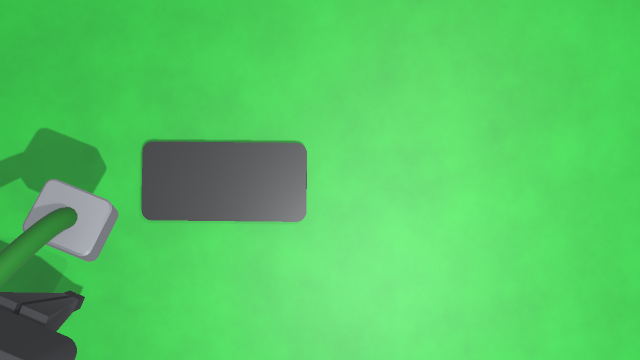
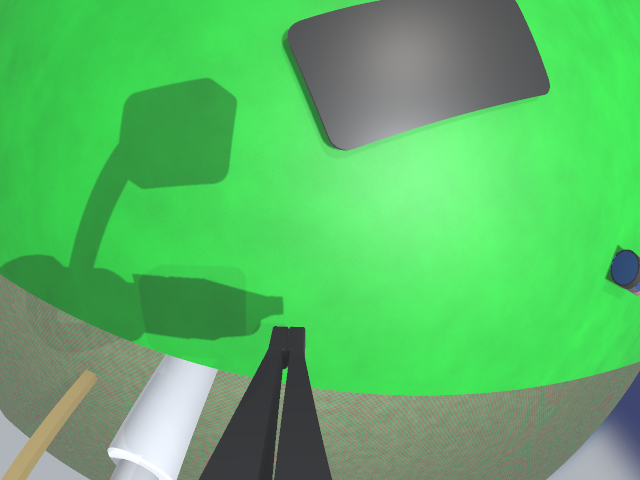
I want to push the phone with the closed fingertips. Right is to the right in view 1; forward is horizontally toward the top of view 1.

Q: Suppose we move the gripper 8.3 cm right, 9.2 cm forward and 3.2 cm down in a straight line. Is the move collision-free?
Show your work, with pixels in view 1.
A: Path of the gripper's tip: [74, 299] to [183, 187]
Height above the table: 3.0 cm to -0.2 cm
After 8.7 cm, a finger hits the phone at [152, 217].
Answer: No
